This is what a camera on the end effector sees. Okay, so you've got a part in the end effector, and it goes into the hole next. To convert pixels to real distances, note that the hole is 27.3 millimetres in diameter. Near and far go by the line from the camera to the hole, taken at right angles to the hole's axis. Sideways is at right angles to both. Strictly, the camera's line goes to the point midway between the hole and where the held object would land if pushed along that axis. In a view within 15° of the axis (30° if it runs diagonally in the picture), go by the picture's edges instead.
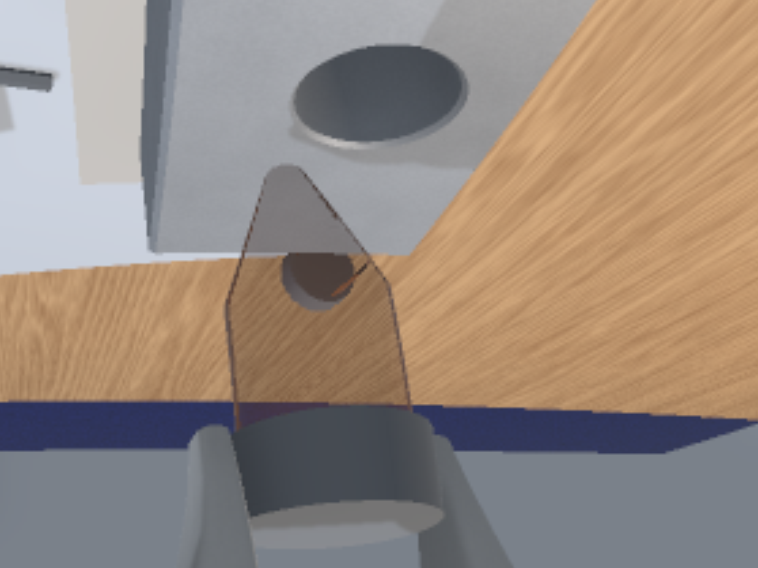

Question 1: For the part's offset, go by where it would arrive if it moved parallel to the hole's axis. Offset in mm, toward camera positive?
-4 mm
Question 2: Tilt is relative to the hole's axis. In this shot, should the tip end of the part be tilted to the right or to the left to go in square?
It should be tilted to the right.
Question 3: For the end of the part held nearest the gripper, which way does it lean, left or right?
right
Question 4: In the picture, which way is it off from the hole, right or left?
left
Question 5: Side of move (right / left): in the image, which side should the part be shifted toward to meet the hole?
Right
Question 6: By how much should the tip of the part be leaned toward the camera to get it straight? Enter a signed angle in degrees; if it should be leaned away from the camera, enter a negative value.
6°
